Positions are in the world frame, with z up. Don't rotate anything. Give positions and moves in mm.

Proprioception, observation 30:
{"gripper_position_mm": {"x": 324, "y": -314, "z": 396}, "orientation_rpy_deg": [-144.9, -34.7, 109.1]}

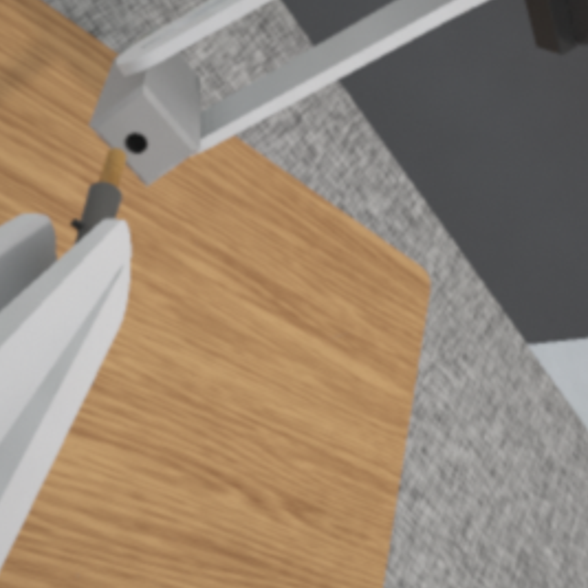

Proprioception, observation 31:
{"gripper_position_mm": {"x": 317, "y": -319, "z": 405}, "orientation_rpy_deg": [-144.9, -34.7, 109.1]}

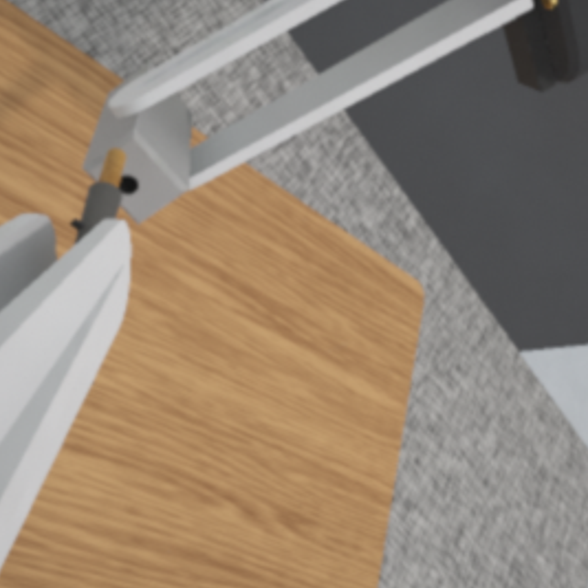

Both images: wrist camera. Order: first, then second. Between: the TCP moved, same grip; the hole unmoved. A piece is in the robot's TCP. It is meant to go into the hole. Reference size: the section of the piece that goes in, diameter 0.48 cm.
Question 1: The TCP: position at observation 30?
{"x": 324, "y": -314, "z": 396}
